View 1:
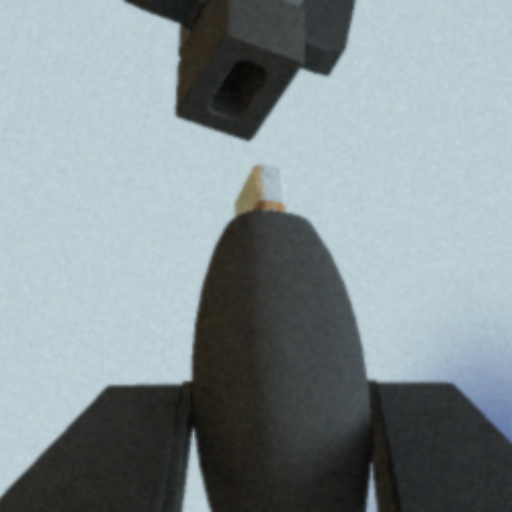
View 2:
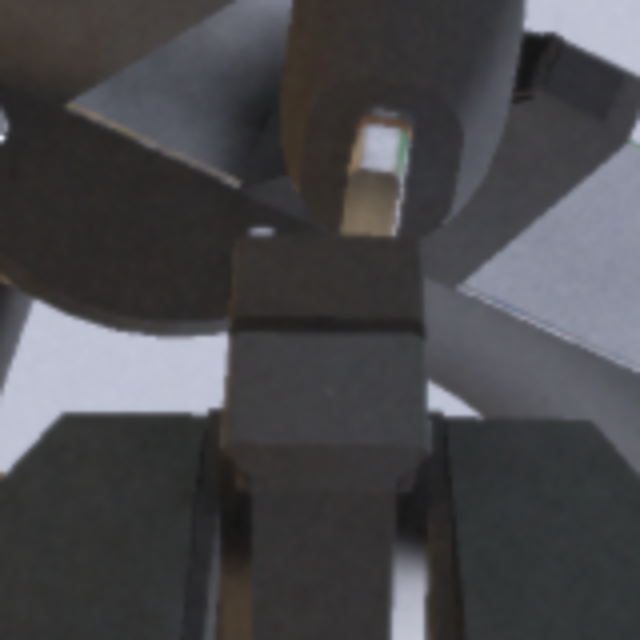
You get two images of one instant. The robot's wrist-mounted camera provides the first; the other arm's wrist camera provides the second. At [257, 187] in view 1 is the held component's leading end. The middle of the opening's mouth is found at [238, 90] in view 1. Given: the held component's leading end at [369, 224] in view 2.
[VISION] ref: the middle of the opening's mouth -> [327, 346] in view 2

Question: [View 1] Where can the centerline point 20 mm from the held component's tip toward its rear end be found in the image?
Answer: [271, 324]

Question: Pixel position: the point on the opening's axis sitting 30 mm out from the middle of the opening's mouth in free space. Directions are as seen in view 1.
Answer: [235, 277]

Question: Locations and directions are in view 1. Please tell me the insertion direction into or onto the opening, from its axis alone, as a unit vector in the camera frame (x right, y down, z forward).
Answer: [0.02, -0.84, 0.54]

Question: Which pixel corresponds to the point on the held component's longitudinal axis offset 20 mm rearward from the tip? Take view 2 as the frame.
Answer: [394, 86]

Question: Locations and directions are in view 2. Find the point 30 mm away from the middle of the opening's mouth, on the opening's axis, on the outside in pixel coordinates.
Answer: [333, 116]

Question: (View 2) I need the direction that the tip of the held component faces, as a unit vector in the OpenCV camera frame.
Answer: [-0.13, 0.57, -0.81]

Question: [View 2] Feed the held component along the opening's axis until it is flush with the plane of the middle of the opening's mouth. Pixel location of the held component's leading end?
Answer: [369, 351]

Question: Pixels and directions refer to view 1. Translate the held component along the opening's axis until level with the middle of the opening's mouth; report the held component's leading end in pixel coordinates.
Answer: [257, 95]

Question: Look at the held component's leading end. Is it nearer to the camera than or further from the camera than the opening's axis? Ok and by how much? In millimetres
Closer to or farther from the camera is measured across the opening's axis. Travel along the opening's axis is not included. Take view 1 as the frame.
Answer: 0.7 mm further

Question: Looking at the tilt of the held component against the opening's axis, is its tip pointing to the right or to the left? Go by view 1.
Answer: Left

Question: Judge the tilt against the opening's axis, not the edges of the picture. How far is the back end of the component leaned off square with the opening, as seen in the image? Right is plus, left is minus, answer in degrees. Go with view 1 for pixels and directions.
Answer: 5°

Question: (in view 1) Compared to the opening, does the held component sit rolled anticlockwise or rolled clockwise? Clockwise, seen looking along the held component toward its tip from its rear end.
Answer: Anticlockwise

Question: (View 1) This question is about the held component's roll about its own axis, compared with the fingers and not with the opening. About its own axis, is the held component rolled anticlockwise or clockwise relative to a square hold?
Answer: Clockwise

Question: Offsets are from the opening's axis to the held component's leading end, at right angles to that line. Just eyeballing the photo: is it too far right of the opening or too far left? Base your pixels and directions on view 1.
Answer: It's too far right.

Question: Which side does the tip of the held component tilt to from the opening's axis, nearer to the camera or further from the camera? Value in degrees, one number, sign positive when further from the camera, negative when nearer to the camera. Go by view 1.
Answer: -2

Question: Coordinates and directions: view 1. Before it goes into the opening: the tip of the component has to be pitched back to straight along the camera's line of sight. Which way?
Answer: Away from the lens

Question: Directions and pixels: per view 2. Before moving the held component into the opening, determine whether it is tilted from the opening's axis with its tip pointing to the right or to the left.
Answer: Left

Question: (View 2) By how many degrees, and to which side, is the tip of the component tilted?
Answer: 5° to the left
